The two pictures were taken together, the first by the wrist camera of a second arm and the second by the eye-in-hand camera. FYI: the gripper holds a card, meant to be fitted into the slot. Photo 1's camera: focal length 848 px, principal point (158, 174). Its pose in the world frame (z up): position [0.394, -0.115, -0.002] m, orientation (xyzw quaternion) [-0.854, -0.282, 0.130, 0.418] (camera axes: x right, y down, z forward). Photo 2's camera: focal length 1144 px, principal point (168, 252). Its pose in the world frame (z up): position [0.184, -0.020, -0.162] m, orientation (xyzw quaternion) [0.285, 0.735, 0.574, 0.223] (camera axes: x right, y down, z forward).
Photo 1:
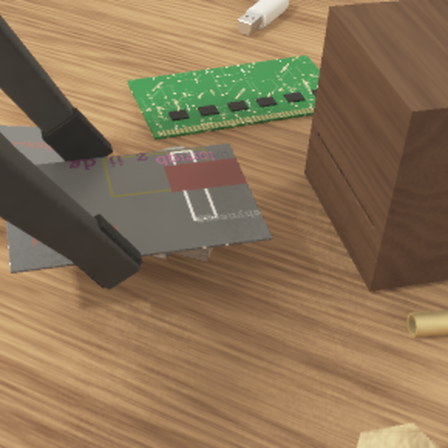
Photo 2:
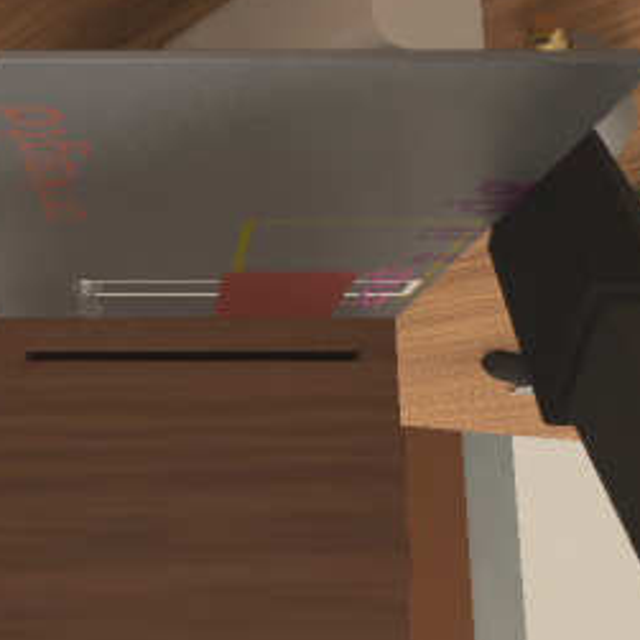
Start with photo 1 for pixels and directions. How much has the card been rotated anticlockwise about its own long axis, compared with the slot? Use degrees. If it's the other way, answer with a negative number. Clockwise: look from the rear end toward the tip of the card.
0
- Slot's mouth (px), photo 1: (343, 177)
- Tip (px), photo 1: (249, 188)
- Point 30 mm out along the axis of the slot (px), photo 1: (264, 186)
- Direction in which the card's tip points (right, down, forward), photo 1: [0.98, -0.11, 0.16]
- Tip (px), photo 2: (195, 314)
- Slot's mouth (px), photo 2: (192, 354)
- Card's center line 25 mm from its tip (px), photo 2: (200, 273)
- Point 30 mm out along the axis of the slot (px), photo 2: (195, 321)
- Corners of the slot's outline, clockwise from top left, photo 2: (32, 349), (352, 349), (352, 358), (32, 358)
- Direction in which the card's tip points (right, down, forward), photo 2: [0.00, 0.24, 0.97]
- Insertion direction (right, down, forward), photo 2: [0.00, 0.24, 0.97]
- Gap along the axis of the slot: 35.4 mm
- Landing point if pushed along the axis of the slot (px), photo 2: (191, 355)
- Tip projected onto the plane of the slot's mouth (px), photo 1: (343, 176)
